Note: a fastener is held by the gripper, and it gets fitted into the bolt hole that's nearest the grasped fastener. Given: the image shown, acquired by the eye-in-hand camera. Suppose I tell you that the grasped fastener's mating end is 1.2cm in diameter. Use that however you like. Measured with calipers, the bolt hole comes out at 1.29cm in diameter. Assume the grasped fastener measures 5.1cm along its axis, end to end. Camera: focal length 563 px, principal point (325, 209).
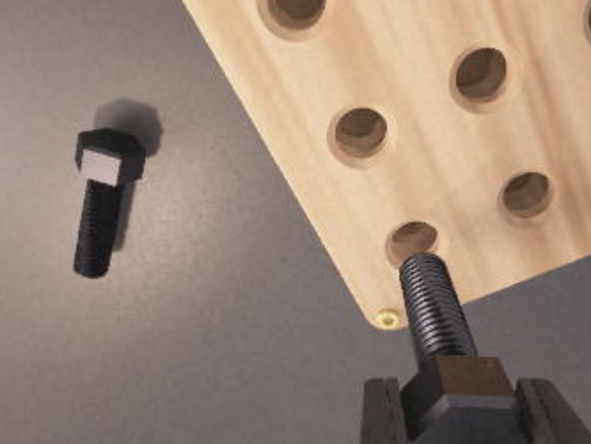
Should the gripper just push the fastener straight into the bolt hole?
Yes. It's lined up and straight, so guide it straight in.
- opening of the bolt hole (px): (416, 246)
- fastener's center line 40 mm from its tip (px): (457, 395)
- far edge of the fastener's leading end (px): (428, 290)
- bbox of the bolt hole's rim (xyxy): [391, 224, 441, 267]
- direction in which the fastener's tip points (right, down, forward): [0.00, -0.45, 0.89]
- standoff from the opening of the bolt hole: 12 mm
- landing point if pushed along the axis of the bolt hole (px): (415, 247)
